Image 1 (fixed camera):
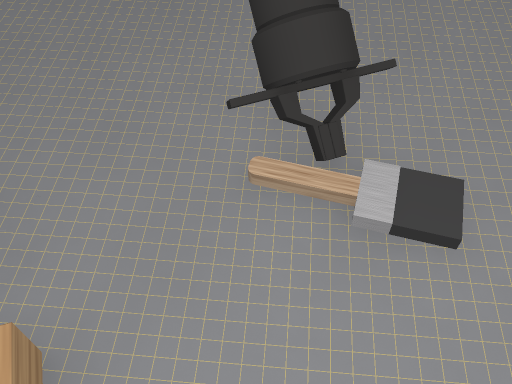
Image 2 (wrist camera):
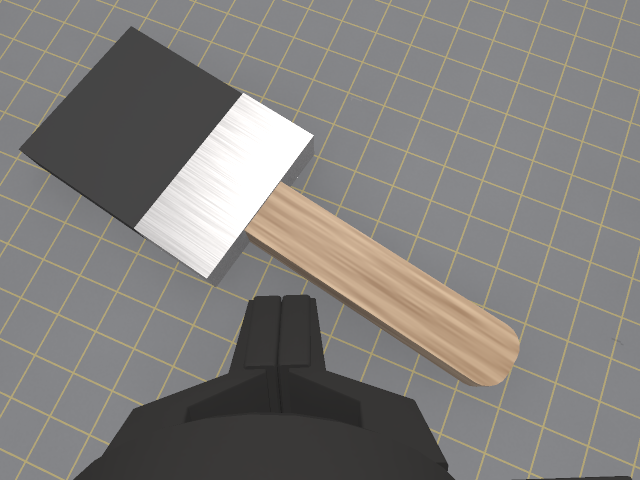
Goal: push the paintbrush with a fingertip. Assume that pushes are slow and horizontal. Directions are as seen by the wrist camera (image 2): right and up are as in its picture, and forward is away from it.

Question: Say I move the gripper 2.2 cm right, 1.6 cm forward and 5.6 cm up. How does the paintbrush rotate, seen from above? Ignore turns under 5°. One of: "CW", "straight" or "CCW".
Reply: CCW
